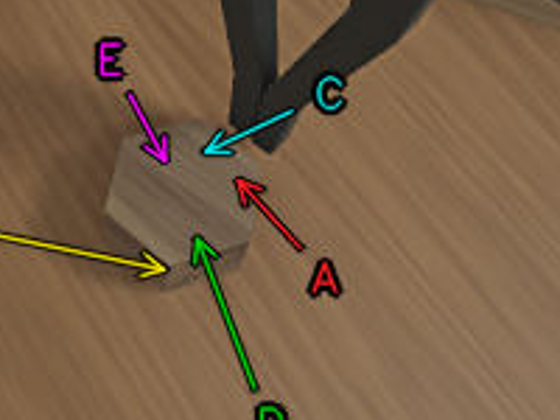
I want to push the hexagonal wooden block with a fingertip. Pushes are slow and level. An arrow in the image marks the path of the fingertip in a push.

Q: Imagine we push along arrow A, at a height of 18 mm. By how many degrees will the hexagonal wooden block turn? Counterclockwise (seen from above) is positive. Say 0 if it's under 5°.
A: 30
